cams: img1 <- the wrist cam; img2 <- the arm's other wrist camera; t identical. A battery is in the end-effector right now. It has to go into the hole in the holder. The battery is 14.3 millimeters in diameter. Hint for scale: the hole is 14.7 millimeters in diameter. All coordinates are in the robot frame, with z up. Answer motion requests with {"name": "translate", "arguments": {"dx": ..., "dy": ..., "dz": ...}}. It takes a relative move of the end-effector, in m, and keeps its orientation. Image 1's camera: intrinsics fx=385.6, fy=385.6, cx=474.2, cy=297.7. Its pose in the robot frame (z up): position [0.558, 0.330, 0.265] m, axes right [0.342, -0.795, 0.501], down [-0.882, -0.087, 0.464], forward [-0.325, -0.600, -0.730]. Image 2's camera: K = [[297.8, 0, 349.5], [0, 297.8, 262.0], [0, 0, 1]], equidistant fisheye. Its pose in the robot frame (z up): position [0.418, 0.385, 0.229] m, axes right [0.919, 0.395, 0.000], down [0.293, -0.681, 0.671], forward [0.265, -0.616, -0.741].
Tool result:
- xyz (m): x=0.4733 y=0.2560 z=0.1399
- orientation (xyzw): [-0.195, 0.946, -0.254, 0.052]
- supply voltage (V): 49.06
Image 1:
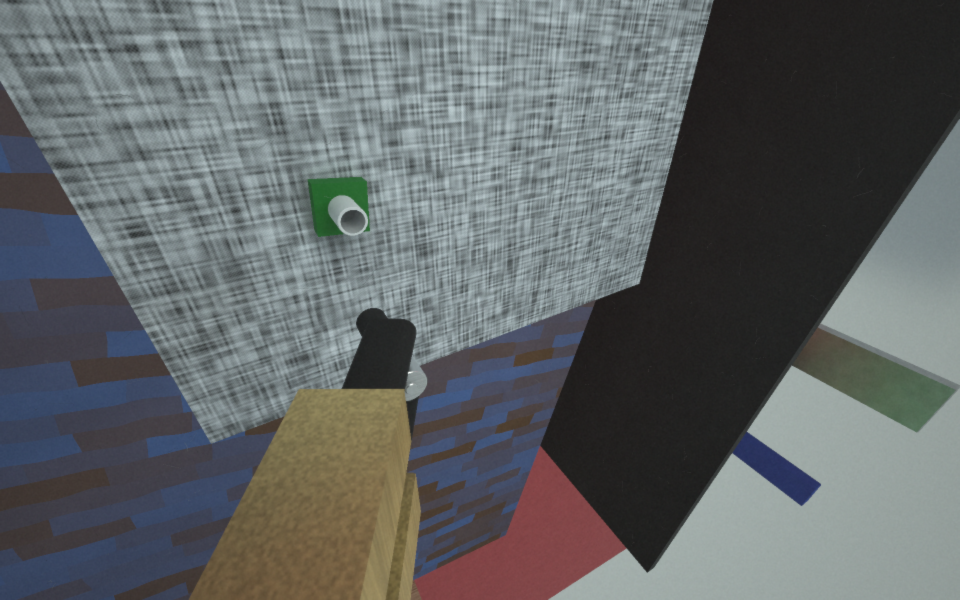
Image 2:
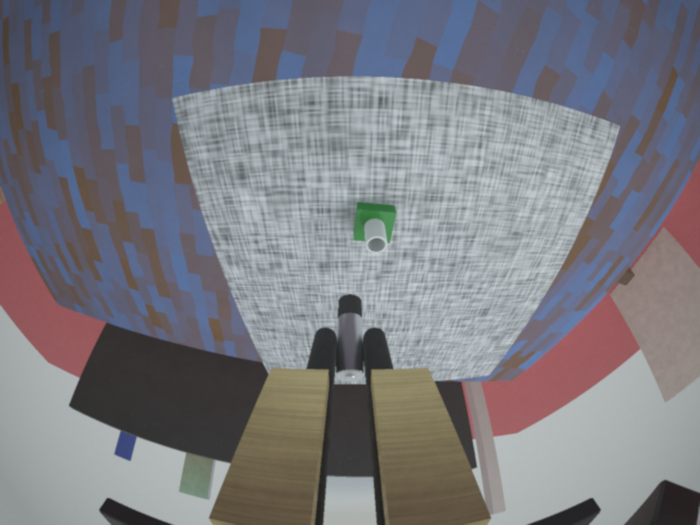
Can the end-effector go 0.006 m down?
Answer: {"name": "translate", "arguments": {"dx": 0.0000, "dy": 0.0000, "dz": -0.0060}}

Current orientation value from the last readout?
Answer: [-0.195, 0.946, -0.254, 0.052]
